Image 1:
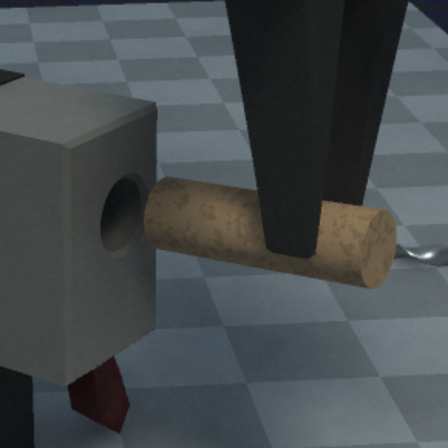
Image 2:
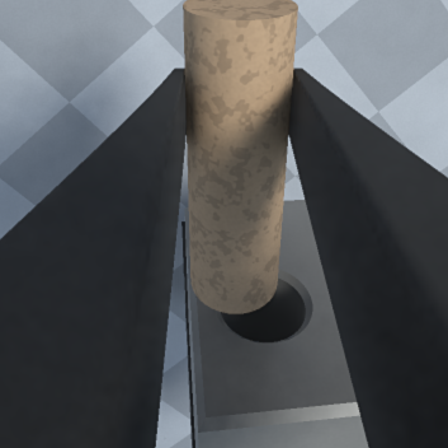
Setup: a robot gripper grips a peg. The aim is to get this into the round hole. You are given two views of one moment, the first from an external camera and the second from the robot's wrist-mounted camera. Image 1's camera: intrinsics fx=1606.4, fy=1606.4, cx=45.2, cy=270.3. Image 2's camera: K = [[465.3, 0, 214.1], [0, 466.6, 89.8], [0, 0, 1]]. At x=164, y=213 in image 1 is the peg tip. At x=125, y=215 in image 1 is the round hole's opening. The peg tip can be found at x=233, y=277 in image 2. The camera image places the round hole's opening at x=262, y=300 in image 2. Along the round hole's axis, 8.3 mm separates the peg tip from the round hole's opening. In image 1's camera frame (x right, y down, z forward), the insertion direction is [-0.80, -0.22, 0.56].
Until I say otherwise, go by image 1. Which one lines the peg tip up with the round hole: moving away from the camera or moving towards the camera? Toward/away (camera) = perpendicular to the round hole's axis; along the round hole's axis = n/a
towards
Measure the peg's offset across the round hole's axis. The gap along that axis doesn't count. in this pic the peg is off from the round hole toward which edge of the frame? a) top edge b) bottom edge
a
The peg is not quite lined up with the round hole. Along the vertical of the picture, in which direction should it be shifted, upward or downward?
Downward
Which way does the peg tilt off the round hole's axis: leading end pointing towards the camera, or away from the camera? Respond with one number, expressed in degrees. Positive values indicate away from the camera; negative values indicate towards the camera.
1
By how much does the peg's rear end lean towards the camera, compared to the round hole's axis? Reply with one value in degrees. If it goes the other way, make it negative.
1
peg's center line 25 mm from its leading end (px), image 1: x=242, y=226
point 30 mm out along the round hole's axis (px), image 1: x=217, y=238
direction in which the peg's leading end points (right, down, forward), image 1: [-0.80, -0.16, 0.58]
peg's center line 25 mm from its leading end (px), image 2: x=235, y=189
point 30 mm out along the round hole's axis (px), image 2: x=266, y=196
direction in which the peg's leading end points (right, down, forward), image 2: [0.00, 0.91, 0.41]
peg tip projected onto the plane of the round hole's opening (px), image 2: x=233, y=304
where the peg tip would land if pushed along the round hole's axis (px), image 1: x=139, y=207
